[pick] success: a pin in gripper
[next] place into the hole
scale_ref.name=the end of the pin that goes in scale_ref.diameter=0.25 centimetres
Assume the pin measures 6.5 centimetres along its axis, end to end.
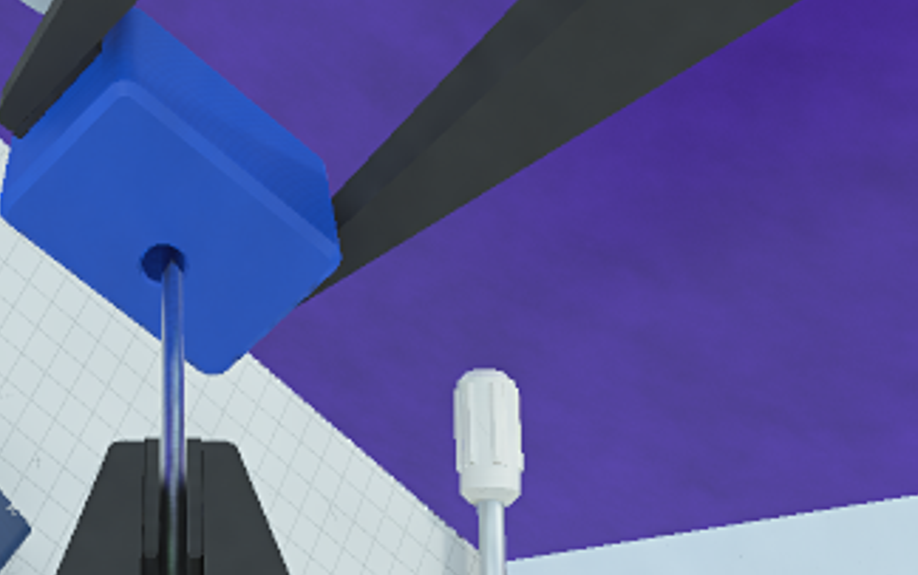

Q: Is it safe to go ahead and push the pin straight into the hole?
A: Not yet. Move the pin 1.1 mm left. Then push it straight in.
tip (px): (172, 260)
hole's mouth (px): (163, 265)
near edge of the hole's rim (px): (163, 246)
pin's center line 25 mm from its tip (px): (172, 380)
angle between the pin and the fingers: 0°
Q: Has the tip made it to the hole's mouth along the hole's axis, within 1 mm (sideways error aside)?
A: yes
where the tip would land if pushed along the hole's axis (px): (172, 259)
